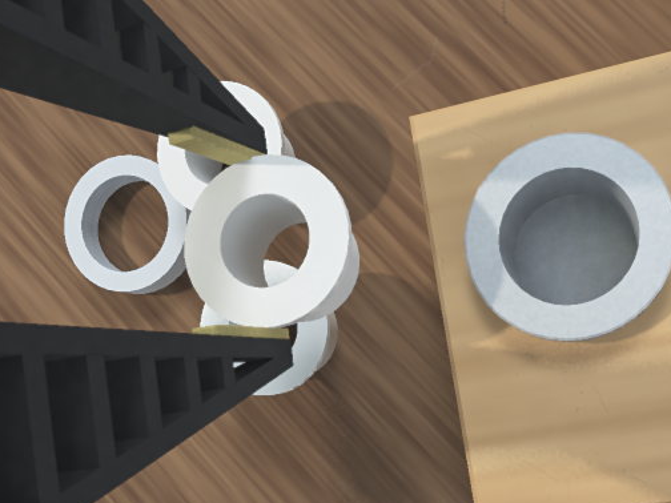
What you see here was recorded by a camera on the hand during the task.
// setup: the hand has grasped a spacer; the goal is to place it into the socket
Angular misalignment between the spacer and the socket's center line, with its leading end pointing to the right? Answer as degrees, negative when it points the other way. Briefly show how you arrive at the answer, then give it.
Leading end at (303, 264)
10 mm back along its center line: (284, 252)
If it were straight, that would be at (284, 258)
The difference has a component of 0.2 px to the left
At about 5.83 px/mm, that's 0.2 / 5.83 = 0.0 mm
Its top leans asin(0.0 / 10) = 0° that way
=> 0
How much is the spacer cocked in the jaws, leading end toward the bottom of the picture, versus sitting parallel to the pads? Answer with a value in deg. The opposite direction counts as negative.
5
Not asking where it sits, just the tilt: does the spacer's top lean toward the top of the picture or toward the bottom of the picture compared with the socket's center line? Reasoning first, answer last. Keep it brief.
Leading end at (303, 264)
10 mm back along its center line: (284, 252)
If it were straight, that would be at (284, 258)
The difference has a component of 5.2 px toward the top of the picture
At about 6.17 px/mm, that's 5.2 / 6.17 = 0.8 mm
Its top leans asin(0.8 / 10) = 5° that way, so its leading end points toward the bottom of the picture
=> Up
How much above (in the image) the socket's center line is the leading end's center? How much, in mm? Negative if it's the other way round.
-3.2
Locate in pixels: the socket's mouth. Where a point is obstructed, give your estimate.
(567, 236)
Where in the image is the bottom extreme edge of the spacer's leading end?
(302, 321)
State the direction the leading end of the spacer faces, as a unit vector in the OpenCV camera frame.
[0.28, 0.06, 0.96]
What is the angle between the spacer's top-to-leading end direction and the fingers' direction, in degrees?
10°
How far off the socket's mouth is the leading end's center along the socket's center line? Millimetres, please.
Can't tell exactly from nearly end-on: roughly 0 to 5 mm. A side view would help.
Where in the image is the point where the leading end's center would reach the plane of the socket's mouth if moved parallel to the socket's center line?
(305, 265)
